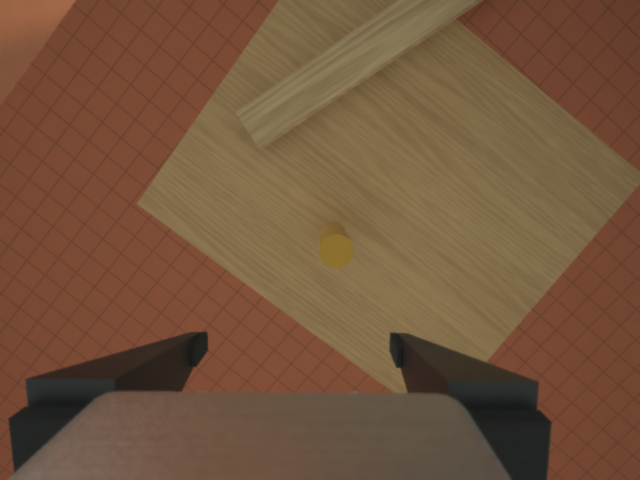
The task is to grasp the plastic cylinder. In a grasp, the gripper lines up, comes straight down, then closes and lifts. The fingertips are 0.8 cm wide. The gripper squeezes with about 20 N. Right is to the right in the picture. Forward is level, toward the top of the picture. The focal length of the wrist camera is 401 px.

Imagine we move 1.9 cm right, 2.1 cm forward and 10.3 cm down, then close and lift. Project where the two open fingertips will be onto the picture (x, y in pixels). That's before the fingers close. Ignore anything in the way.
(282, 250) and (394, 250)

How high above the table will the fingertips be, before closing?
10.0 cm

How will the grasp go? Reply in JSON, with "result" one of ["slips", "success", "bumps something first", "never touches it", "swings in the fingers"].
{"result": "success"}
